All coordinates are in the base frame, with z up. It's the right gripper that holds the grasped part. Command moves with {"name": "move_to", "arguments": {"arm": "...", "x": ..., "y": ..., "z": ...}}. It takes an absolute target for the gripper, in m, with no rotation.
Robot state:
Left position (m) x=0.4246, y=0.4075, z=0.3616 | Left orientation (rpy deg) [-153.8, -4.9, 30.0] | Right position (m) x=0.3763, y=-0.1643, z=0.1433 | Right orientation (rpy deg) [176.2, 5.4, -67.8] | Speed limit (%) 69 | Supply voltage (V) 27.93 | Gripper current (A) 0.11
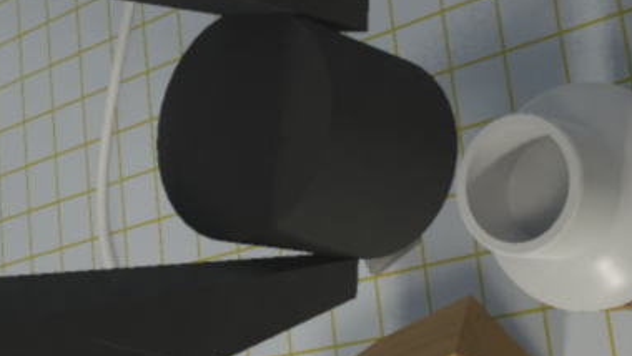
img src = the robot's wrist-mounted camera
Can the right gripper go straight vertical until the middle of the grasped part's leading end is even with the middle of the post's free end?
{"name": "move_to", "arguments": {"arm": "right", "x": 0.3763, "y": -0.1643, "z": 0.1065}}

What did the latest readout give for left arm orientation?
[-153.8, -4.9, 30.0]
